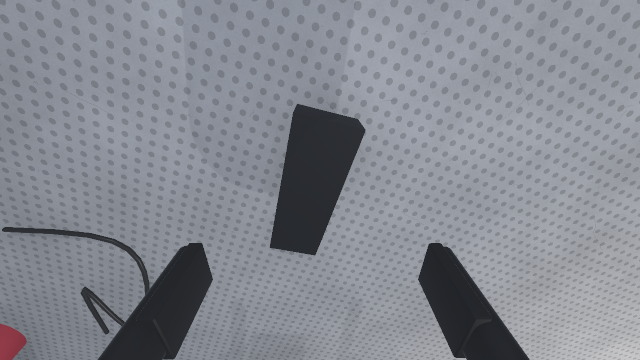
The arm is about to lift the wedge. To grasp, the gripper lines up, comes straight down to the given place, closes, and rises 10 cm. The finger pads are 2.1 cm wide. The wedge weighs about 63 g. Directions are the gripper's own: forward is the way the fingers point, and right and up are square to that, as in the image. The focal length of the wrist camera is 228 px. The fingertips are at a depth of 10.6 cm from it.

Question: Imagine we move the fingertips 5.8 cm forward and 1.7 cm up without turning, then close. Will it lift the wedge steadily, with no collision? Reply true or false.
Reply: true

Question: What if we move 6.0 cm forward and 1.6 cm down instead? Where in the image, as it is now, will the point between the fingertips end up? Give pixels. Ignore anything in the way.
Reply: (316, 214)

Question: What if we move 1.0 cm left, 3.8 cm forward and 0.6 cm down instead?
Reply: (300, 221)

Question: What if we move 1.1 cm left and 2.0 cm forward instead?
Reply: (295, 233)

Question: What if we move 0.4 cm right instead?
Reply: (325, 261)
